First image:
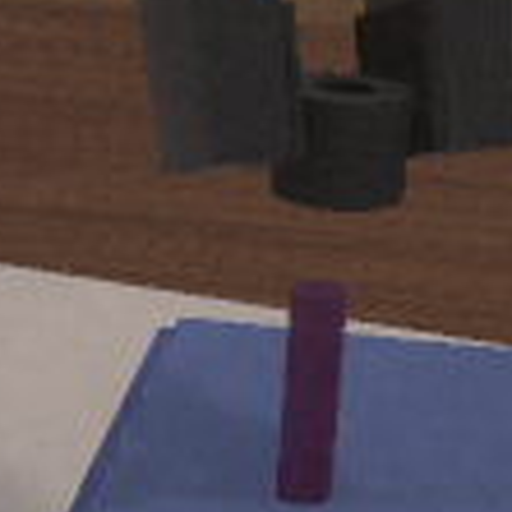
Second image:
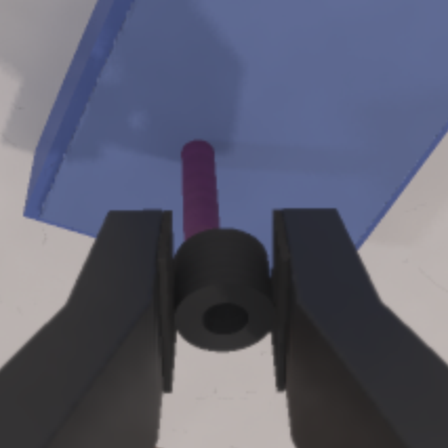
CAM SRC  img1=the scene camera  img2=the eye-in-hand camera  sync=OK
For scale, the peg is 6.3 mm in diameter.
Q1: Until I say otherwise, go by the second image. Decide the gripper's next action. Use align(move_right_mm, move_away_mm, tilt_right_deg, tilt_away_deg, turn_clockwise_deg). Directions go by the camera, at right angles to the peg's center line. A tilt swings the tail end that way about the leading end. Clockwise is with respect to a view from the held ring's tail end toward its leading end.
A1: align(-2.8, 3.7, 0, 0, 0)
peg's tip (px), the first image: [319, 289]
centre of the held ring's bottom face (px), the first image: [336, 194]
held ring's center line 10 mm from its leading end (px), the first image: [343, 107]
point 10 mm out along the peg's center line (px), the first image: [326, 201]
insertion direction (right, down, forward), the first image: [-0.07, 0.95, 0.30]
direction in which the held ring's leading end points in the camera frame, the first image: [-0.07, 0.95, 0.30]
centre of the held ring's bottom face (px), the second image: [220, 262]
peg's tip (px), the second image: [202, 239]
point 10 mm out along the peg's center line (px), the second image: [204, 281]
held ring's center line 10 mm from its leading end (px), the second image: [224, 308]
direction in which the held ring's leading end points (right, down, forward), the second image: [-0.04, -0.70, 0.71]
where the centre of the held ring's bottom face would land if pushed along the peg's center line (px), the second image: [217, 221]
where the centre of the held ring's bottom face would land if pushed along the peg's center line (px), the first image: [329, 278]
